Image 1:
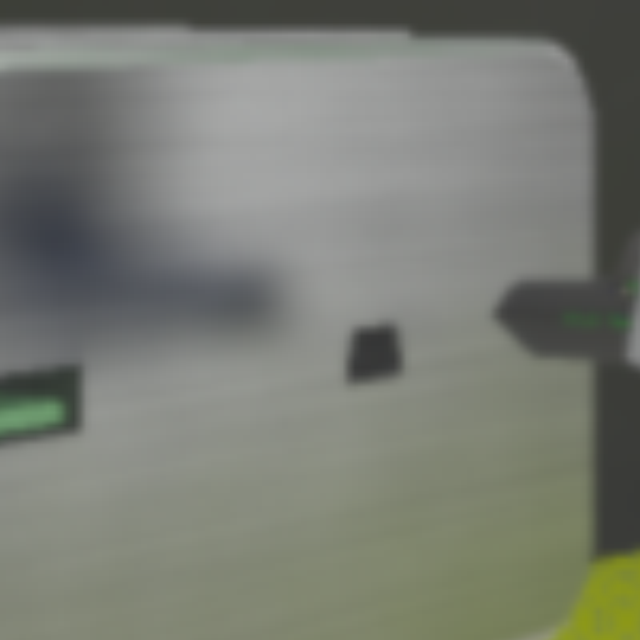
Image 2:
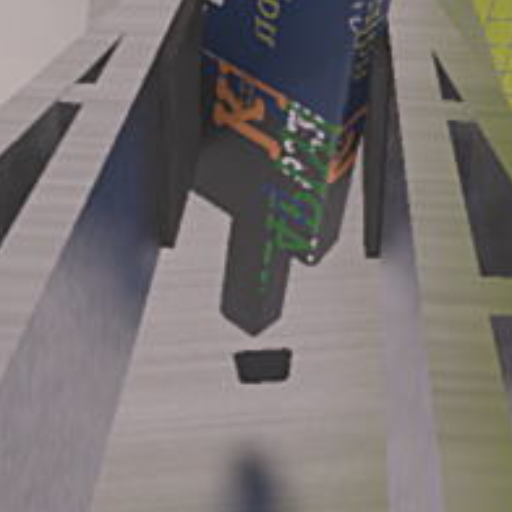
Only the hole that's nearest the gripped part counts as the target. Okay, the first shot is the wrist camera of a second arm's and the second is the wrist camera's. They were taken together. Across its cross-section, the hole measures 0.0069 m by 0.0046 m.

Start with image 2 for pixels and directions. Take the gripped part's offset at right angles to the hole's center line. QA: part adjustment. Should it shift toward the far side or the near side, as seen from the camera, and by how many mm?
Far side, 3.7 mm
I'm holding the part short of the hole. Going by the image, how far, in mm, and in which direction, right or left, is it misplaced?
1.7 mm, left
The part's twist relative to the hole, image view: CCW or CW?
CW
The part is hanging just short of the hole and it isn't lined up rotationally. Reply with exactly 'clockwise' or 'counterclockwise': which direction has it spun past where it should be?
clockwise
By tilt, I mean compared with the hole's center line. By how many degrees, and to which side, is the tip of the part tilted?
6° to the left
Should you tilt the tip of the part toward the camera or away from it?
toward
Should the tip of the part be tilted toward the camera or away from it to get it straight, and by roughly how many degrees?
Toward the camera, 4°
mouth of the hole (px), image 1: (374, 353)
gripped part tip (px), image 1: (518, 316)
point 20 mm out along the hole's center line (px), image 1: (569, 373)
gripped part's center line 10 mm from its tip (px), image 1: (610, 317)
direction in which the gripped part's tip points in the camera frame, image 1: [-0.74, 0.12, 0.66]
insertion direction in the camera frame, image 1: [-0.81, 0.04, 0.59]
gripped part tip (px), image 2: (247, 317)
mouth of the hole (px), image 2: (263, 366)
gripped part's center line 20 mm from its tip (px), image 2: (266, 191)
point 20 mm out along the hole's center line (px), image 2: (262, 246)
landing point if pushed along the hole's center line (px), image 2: (248, 394)
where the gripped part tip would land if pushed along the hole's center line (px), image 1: (390, 305)
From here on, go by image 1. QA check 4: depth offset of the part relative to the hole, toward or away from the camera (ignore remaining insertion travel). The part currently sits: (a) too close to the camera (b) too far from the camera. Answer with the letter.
b
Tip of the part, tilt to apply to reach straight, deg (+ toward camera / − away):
6°
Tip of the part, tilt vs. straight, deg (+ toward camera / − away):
-6°
